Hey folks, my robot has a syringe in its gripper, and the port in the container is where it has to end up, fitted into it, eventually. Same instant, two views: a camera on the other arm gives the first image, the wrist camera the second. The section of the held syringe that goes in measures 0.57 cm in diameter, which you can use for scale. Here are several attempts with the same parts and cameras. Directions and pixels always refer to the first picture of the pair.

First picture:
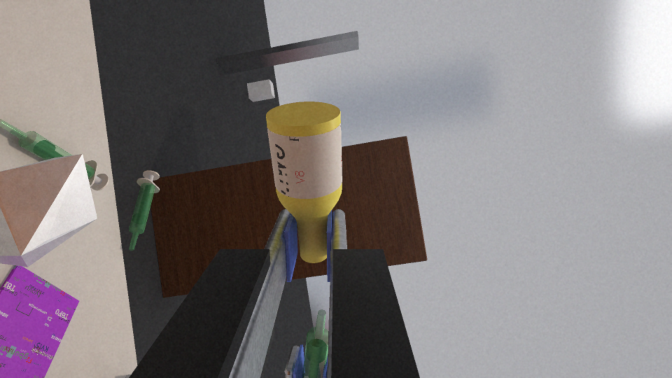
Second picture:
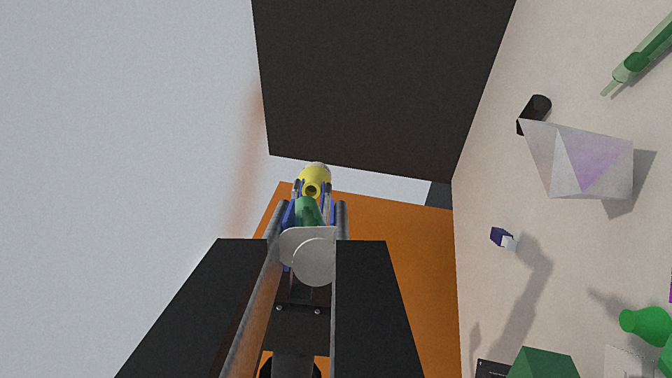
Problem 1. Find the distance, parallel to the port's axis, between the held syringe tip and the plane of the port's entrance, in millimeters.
49.1 mm

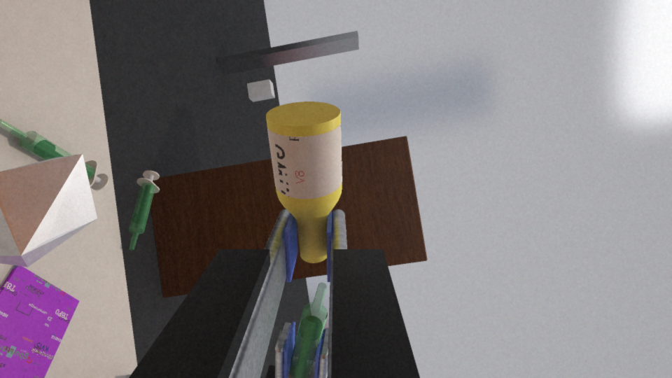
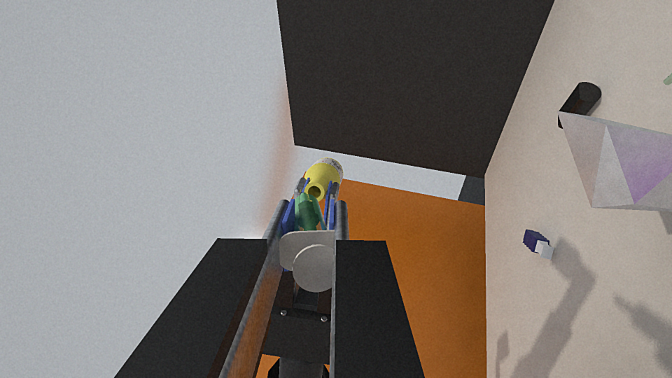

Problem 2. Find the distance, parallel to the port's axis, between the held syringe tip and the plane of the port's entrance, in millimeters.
26.5 mm

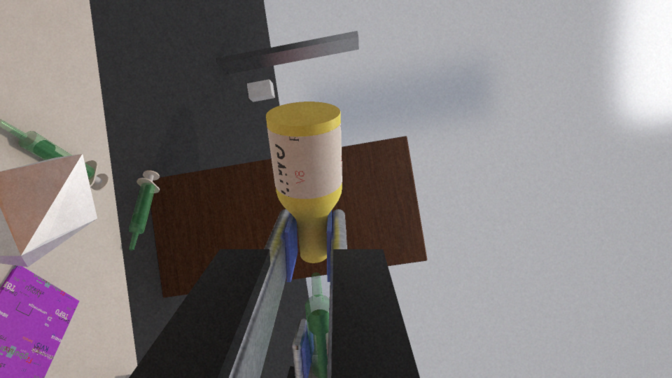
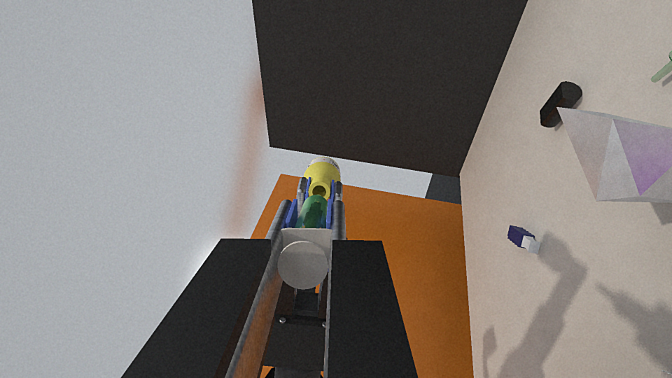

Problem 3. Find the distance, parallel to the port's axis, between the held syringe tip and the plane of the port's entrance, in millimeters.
14.8 mm

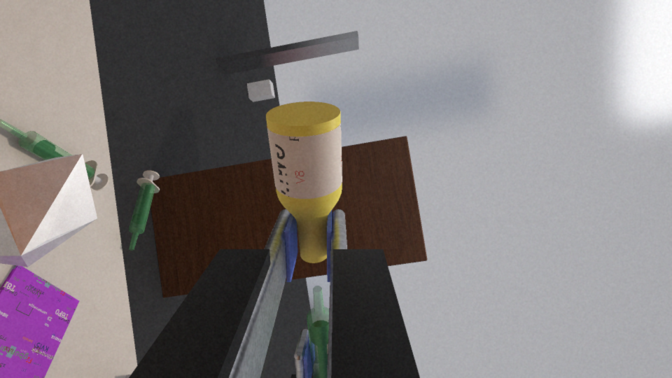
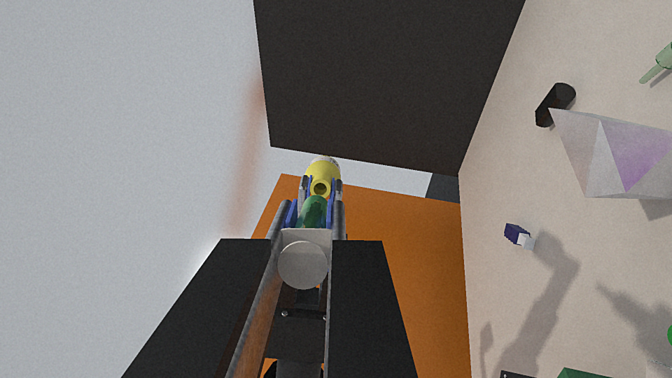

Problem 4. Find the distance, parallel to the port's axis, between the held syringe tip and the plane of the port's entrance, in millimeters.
24.8 mm

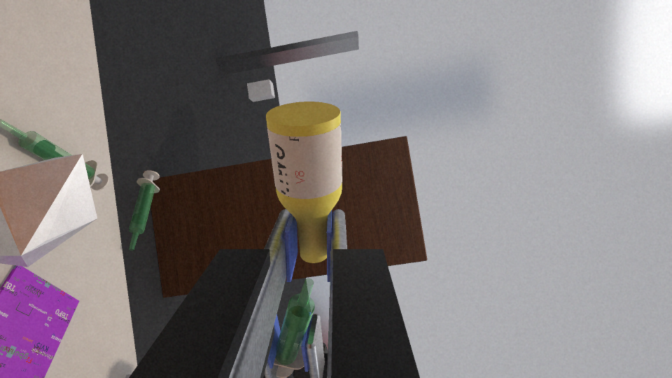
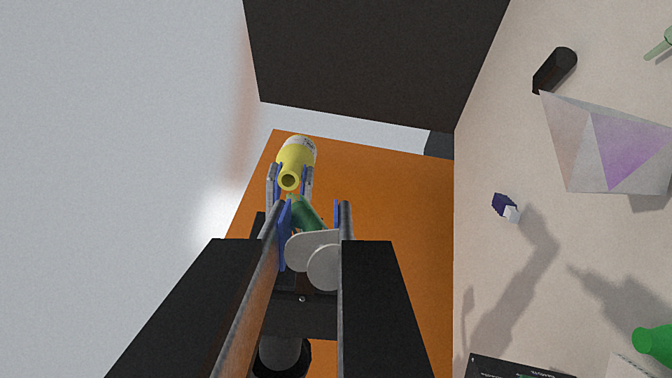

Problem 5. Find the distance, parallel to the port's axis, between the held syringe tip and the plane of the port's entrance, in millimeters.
15.8 mm
